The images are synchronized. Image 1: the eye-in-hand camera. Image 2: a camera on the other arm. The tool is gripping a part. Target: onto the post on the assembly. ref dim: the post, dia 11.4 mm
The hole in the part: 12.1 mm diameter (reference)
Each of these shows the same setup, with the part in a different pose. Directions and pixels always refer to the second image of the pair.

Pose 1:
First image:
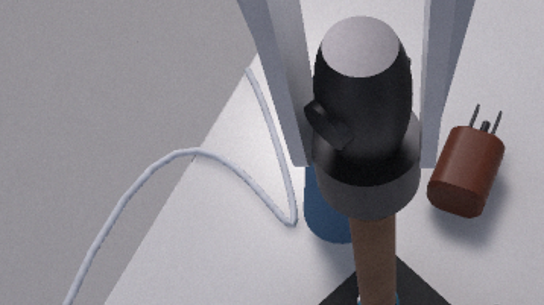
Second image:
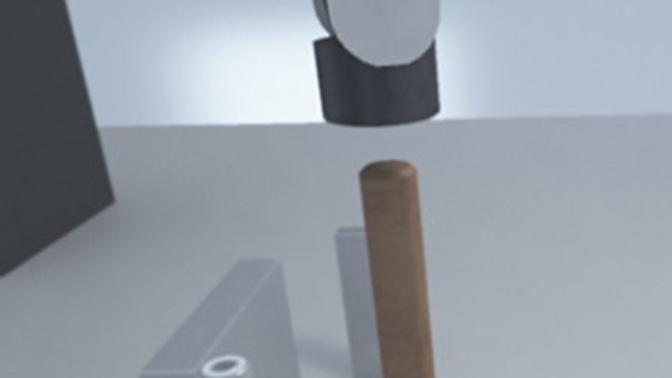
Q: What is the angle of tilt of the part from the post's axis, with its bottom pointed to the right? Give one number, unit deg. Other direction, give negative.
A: 0
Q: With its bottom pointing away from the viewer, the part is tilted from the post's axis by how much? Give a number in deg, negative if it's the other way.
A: 0
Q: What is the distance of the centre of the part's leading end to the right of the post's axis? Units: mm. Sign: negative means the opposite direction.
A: +0.1
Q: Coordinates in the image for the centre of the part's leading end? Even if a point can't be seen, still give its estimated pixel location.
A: (382, 114)

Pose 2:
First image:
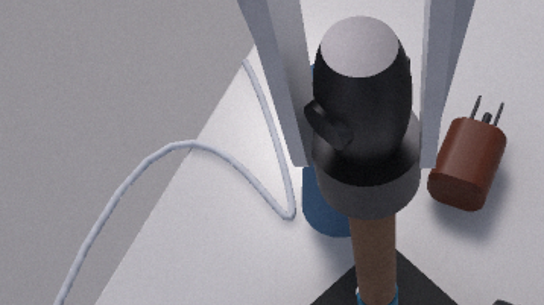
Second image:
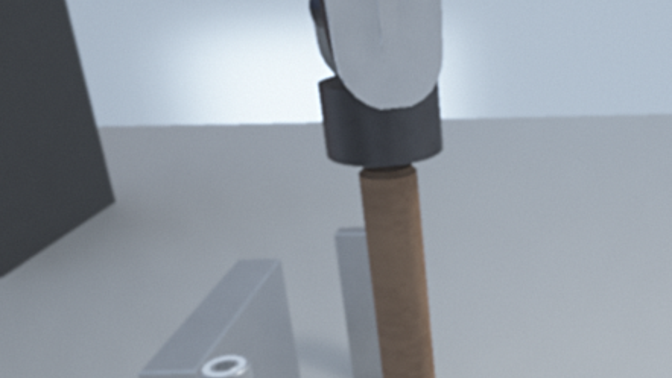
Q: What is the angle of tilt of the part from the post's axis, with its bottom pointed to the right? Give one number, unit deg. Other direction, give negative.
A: 0
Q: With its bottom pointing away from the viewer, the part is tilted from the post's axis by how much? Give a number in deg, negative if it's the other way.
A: 0
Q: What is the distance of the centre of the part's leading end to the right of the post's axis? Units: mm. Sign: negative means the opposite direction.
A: 0.0
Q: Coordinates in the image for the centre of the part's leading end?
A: (385, 152)

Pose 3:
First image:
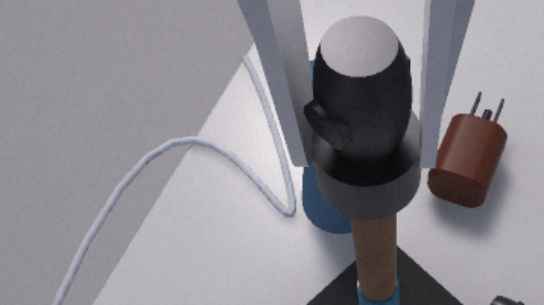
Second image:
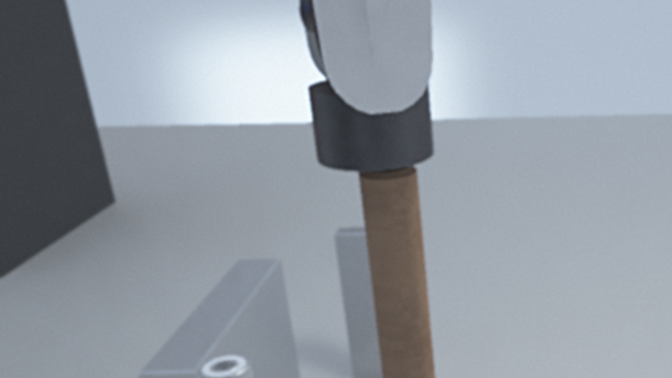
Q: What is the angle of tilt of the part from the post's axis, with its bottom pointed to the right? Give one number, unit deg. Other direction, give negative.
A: 0
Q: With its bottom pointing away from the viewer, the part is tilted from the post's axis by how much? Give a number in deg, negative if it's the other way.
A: 0
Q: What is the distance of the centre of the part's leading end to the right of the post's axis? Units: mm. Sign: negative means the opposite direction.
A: -1.8
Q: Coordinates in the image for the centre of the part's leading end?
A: (376, 156)
